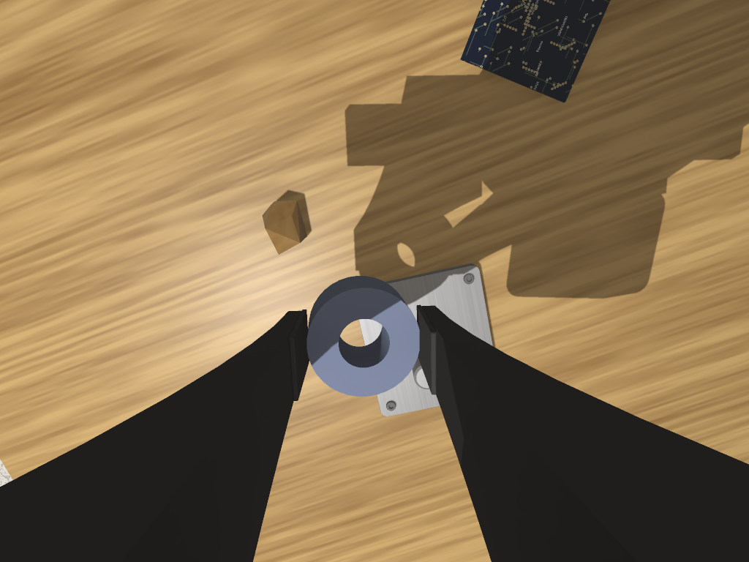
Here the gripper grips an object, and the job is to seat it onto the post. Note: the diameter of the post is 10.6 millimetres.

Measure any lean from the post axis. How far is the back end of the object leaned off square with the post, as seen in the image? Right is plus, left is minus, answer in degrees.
6.3°

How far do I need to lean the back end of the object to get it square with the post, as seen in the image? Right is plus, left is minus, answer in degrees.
-6.3°

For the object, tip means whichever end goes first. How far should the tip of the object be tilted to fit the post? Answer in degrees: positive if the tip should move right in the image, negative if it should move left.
+6.3°

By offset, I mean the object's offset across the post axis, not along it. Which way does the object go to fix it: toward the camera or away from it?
Away from the camera, 27.5 mm.

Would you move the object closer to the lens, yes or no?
No

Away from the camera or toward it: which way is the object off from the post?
toward

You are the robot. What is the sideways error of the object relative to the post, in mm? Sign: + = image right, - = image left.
-22.8 mm

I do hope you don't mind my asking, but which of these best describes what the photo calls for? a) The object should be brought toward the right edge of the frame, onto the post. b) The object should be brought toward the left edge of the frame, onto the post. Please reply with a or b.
a
